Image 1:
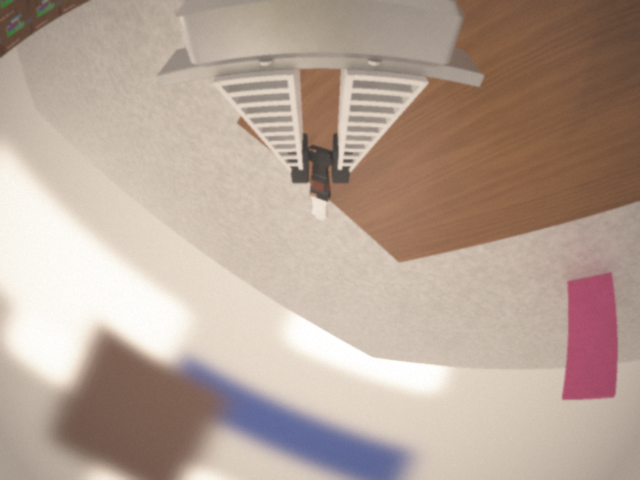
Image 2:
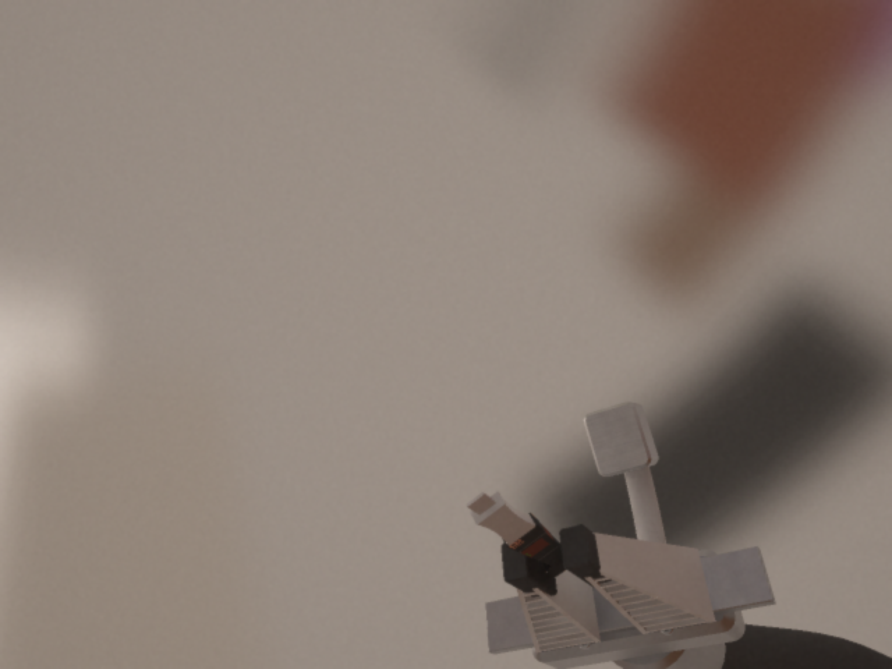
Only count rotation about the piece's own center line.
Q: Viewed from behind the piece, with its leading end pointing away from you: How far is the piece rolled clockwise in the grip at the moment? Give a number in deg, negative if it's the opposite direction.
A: 23
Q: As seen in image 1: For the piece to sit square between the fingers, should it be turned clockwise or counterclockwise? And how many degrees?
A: 23° counterclockwise
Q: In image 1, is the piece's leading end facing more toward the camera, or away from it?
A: away
